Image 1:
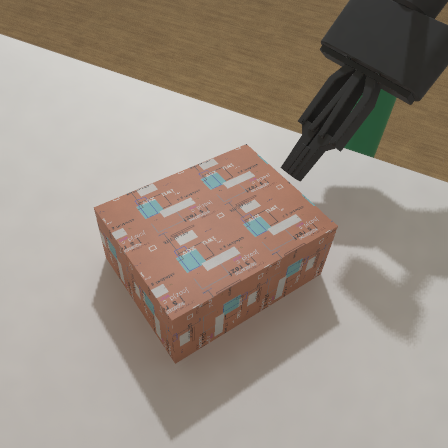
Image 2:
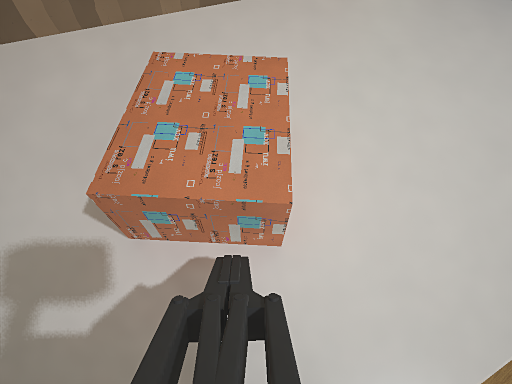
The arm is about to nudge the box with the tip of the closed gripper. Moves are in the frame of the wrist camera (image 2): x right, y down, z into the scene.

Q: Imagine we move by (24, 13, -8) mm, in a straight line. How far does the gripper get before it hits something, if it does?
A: All the way

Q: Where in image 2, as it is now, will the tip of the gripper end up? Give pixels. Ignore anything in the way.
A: (272, 295)

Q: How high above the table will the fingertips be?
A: 39 mm

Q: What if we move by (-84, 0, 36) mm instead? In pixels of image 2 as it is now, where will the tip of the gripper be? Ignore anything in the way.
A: (126, 255)
